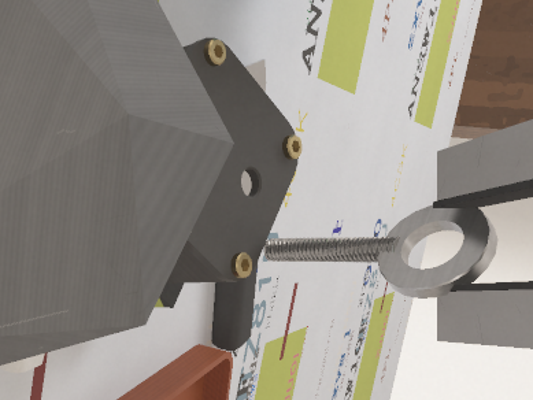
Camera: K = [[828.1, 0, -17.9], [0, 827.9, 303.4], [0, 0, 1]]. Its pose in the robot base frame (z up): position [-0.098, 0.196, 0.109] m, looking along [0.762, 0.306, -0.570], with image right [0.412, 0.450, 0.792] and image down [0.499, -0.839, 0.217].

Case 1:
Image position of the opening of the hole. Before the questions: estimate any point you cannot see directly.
(251, 182)
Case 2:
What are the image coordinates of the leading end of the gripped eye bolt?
(270, 249)
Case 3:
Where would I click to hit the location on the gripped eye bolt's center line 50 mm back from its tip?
(476, 249)
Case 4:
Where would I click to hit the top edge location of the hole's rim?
(250, 168)
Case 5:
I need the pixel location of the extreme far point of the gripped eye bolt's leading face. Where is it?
(277, 248)
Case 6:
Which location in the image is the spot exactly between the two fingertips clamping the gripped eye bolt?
(453, 246)
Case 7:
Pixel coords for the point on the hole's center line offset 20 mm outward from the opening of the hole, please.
(323, 172)
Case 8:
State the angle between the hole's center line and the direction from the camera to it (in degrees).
52.7°
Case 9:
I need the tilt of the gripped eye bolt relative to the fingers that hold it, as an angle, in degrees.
34.2°
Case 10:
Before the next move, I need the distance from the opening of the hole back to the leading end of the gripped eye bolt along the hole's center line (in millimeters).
1.2 mm
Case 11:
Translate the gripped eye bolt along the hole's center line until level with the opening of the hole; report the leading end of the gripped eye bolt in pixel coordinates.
(266, 250)
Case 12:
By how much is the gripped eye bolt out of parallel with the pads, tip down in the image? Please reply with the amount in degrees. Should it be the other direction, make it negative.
-3.0
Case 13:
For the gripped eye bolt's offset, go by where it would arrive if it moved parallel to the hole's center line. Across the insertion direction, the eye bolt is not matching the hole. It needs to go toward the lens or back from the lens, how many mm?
Toward the lens, 3.8 mm.
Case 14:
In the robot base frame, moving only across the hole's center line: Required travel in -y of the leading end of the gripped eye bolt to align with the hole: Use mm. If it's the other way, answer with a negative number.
-10.9
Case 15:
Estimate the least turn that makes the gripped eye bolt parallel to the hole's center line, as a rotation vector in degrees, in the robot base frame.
[-2, -1, -1]
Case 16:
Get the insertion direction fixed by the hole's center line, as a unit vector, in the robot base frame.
[0.40, 0.00, -0.92]
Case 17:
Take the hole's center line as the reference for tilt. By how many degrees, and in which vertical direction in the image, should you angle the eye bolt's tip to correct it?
2.9° down
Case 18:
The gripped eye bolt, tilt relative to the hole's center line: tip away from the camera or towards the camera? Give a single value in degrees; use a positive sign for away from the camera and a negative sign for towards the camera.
0.6
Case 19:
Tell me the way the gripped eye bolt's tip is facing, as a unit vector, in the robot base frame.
[0.37, 0.05, -0.93]
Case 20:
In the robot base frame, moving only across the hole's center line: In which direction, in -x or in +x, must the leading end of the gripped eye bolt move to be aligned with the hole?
-x
